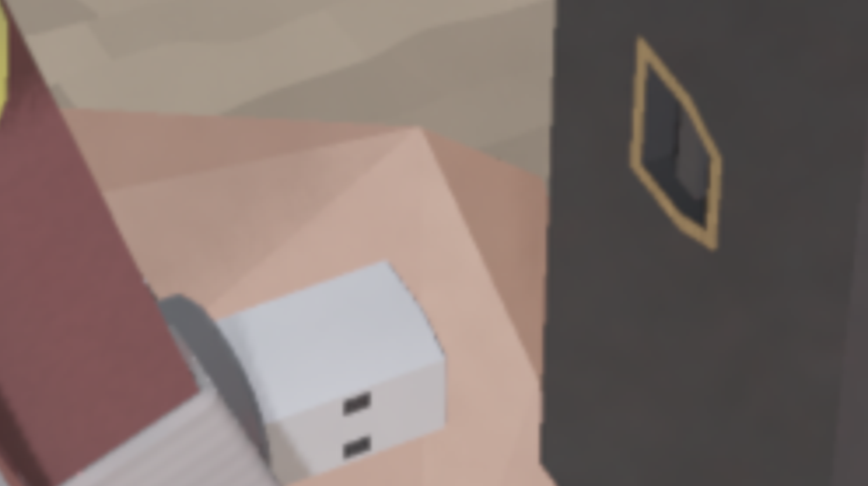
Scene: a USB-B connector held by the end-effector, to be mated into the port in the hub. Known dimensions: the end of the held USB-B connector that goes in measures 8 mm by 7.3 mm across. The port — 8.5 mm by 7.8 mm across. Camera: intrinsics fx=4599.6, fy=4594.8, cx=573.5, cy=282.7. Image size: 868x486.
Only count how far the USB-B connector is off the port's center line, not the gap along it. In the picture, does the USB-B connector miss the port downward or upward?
It misses downward in the picture.

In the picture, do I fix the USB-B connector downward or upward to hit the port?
Fix it upward in the picture.

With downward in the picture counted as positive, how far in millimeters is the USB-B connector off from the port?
+6 mm

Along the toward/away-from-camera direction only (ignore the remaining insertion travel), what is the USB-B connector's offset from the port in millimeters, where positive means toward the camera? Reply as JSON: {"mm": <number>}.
{"mm": -1}

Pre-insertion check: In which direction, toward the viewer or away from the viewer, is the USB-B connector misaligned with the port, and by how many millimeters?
Away from the viewer, 1 mm

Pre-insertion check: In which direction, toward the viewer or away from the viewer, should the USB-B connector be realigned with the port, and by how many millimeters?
Toward the viewer, 1 mm
